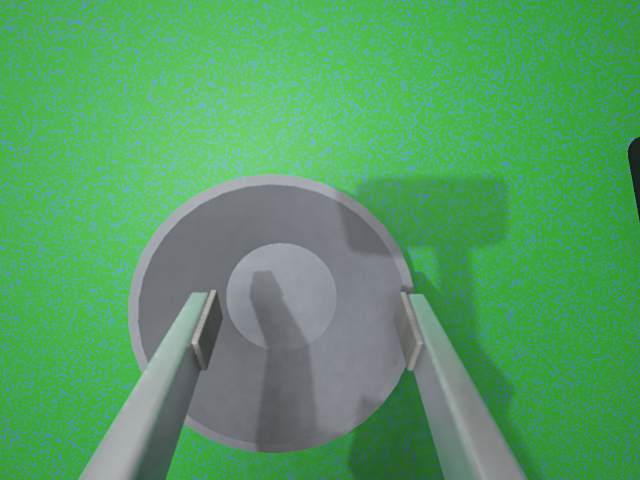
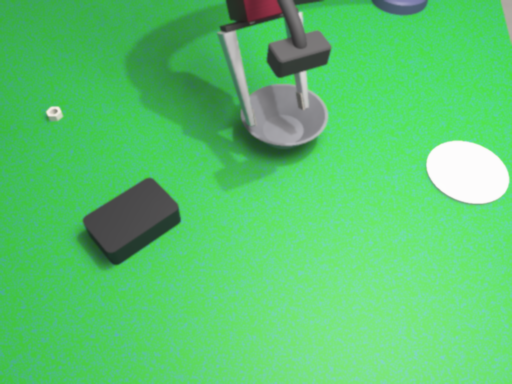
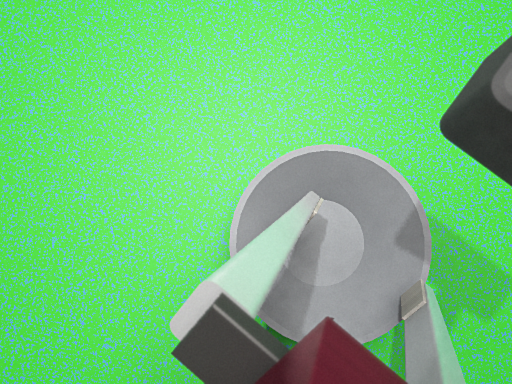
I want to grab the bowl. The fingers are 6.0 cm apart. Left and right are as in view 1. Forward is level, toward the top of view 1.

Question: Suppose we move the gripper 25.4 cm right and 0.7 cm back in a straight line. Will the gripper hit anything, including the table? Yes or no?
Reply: No
